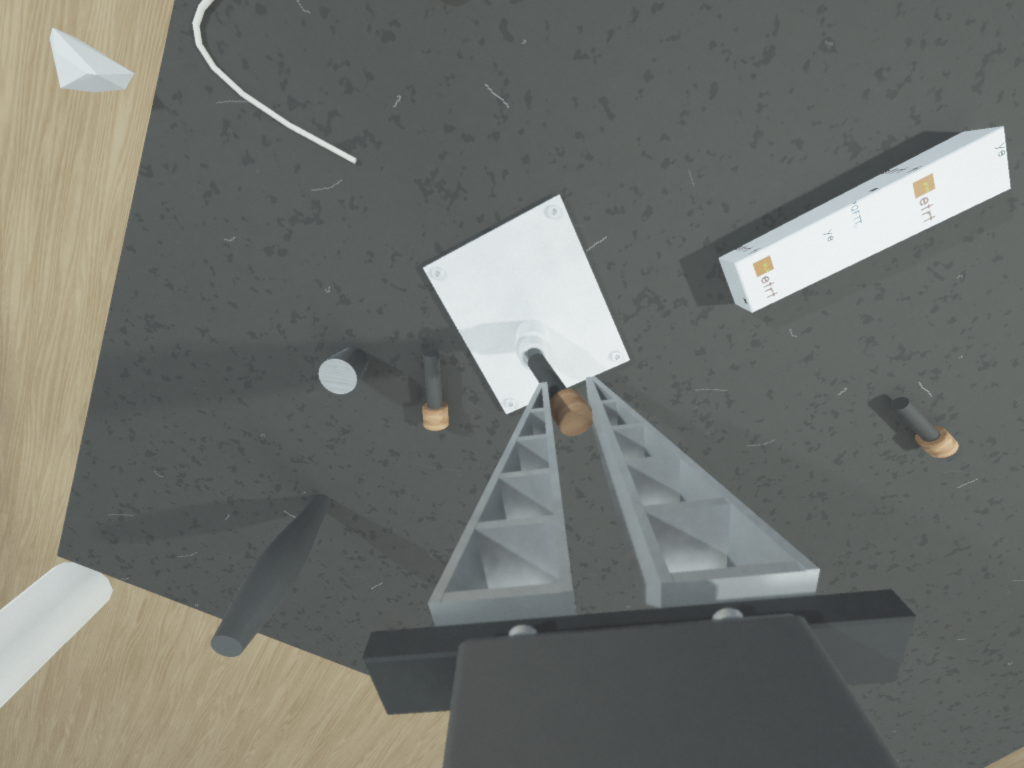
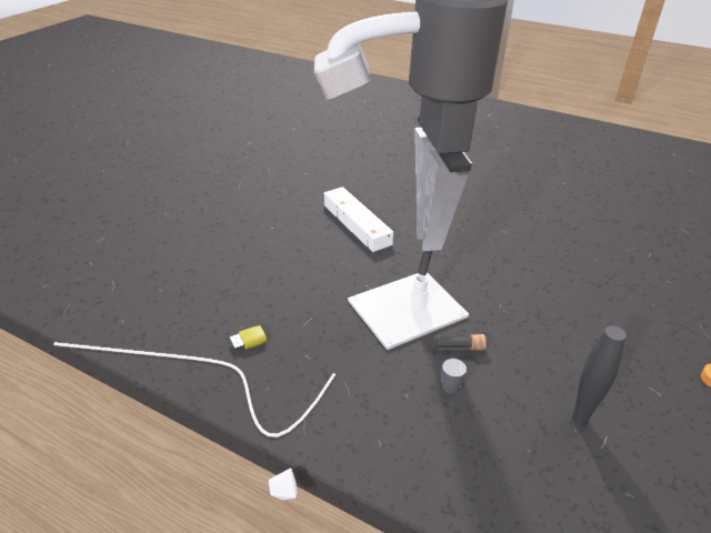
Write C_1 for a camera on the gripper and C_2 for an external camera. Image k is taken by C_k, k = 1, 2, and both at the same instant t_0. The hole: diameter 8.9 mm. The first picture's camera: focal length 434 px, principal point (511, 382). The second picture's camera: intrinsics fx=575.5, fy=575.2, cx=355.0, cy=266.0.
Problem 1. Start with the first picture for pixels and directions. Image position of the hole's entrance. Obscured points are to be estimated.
(533, 357)
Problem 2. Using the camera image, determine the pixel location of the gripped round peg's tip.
(536, 361)
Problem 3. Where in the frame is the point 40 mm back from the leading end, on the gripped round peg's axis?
(573, 416)
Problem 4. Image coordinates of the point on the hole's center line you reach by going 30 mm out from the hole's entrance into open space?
(535, 383)
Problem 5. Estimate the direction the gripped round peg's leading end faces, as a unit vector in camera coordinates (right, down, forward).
[-0.31, -0.56, 0.77]
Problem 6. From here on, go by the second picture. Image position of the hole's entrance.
(421, 278)
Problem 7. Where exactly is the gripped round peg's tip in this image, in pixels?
(421, 273)
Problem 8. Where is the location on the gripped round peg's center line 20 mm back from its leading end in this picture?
(427, 254)
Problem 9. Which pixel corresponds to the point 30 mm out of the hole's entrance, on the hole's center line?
(424, 253)
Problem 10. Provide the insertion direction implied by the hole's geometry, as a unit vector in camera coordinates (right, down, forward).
[-0.01, 0.78, 0.62]
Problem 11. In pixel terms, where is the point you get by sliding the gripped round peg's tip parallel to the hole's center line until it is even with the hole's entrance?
(421, 277)
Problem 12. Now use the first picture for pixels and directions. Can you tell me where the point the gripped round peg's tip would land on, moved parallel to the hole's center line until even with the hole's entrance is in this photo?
(536, 358)
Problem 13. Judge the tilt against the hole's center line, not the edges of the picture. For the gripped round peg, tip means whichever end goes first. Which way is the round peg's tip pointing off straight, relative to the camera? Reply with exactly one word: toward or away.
toward
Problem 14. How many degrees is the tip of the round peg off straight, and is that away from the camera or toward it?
14.2°, toward the camera
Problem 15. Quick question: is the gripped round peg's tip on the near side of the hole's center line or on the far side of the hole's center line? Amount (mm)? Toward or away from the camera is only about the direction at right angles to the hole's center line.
far side, 0.4 mm
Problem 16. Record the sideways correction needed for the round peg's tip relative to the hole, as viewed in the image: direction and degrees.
Right, 18.4°
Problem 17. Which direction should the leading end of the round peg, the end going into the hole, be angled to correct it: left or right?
right
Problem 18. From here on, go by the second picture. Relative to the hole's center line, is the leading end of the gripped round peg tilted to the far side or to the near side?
near side
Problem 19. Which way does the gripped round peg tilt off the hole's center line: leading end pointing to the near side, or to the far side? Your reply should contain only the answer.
near side
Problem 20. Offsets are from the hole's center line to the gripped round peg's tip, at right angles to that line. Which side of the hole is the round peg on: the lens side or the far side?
the far side
